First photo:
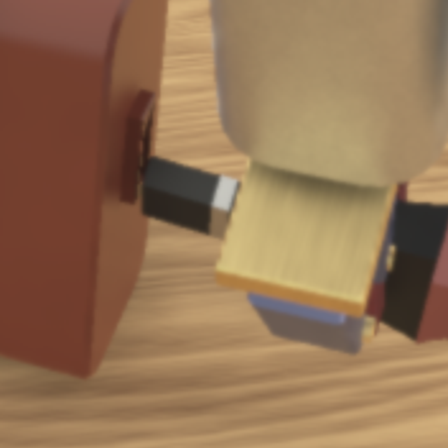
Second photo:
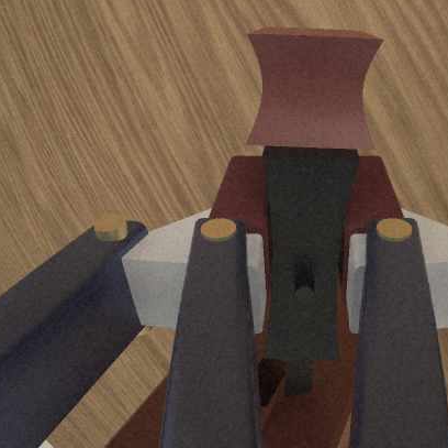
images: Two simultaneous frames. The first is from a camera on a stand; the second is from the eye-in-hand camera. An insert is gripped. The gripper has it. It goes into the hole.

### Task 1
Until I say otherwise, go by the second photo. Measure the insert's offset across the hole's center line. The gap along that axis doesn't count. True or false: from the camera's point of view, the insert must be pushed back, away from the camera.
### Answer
False
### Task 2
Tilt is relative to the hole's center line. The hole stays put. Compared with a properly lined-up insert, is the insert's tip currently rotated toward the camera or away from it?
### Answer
The tip is rotated 3° toward the camera.
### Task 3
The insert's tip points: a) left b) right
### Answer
a
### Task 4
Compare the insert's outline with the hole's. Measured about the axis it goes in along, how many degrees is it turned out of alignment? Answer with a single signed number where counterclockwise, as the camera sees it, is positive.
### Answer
+20 degrees
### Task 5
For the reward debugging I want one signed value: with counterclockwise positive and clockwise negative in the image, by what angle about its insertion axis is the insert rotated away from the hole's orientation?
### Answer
20°
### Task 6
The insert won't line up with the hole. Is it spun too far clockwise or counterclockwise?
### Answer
It's spun 20° too far counterclockwise.
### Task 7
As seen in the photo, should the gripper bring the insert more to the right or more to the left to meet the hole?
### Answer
It should bring it more to the left.
